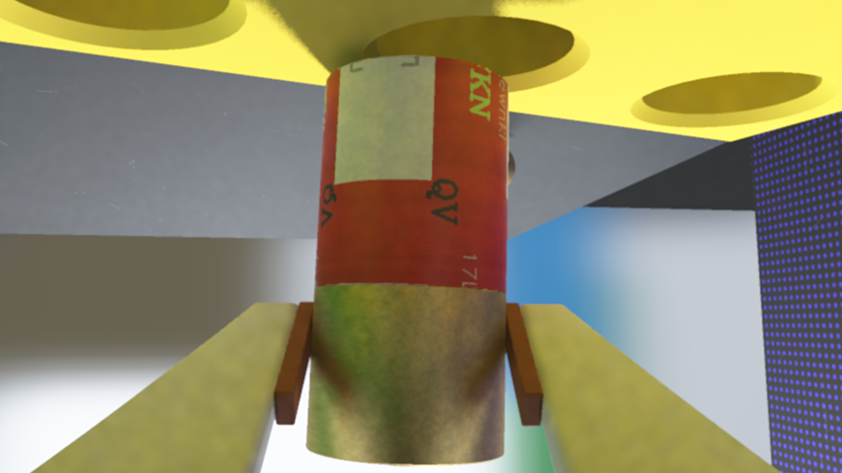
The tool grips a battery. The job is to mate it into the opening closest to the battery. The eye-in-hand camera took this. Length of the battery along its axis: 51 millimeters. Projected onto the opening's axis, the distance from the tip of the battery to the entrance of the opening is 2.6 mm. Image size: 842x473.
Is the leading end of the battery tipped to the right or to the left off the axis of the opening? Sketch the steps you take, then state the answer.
Leading end at (417, 87)
50 mm back along its center line: (404, 451)
If it were straight, that would be at (415, 450)
The difference has a component of 10.7 px to the left
At about 7.57 px/mm, that's 10.7 / 7.57 = 1.4 mm
Its back end leans asin(1.4 / 50) = 2° that way, so its leading end points to the right
Answer: Right

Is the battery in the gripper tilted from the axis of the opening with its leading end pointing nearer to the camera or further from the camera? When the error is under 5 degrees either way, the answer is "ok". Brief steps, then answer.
If it were straight, the battery would be seen about 72° from end-on
It's seen about 71° from end-on
Its back end leans 72 - 71 = 1° nearer to the camera, so its leading end points further from the camera
Answer: ok

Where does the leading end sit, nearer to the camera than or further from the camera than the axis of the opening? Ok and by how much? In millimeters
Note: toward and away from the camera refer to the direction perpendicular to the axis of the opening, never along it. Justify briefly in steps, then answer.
Leading end at (417, 87), opening at (474, 61)
Gap along the axis ≈ 2.6 mm
Pushed straight in, it lands at (417, 69)
Its miss has a component of 7.5 px further from the camera
Scale that way ≈ 2.41 px/mm
Offset = 7.5 / 2.41 = 3.1 mm
Answer: Further, 3.1 mm

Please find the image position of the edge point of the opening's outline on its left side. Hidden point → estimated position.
(376, 62)

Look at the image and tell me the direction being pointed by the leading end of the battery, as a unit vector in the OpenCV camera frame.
[0.03, -0.98, 0.17]

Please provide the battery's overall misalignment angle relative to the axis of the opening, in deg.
2 degrees
